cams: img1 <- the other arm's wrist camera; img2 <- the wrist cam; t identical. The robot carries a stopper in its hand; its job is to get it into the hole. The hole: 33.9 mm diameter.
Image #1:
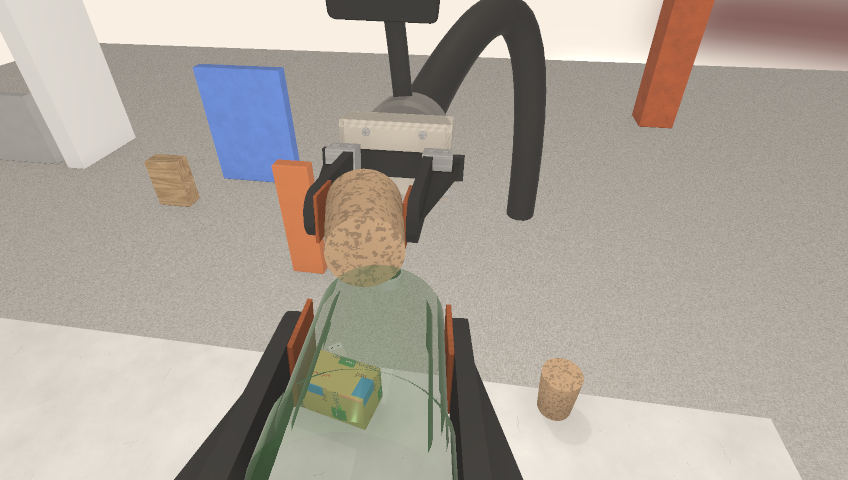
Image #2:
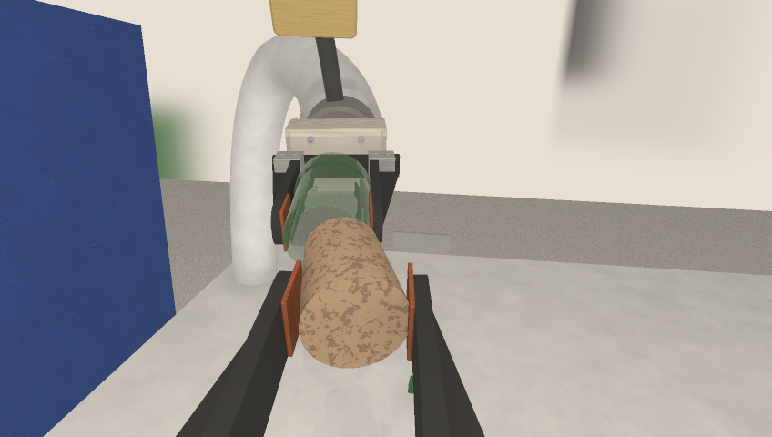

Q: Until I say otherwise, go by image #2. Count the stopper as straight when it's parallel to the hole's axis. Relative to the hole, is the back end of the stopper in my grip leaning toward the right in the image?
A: Yes
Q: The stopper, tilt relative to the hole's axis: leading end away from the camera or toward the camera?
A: Away
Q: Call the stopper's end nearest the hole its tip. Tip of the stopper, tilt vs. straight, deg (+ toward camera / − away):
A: -2°
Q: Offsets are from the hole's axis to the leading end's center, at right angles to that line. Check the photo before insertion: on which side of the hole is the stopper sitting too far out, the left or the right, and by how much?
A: The right, 7.3 mm
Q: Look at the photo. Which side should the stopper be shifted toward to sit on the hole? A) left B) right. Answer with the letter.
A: A
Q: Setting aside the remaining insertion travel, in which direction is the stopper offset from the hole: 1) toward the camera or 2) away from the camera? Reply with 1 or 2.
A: 1
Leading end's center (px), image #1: x=365, y=253
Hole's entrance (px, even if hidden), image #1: x=381, y=319
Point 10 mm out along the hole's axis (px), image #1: x=384, y=302
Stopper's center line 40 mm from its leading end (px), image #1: x=364, y=210
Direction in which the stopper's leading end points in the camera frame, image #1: [0.11, 0.45, -0.88]
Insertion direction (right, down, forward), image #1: [-0.02, 0.43, -0.90]
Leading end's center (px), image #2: x=342, y=250
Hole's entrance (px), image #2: x=326, y=238
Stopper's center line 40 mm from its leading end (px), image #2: x=354, y=313
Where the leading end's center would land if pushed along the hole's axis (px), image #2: x=344, y=219
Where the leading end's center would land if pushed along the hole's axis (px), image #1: x=354, y=292
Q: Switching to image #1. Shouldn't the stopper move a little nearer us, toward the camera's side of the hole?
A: No
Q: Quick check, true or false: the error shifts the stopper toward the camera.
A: True
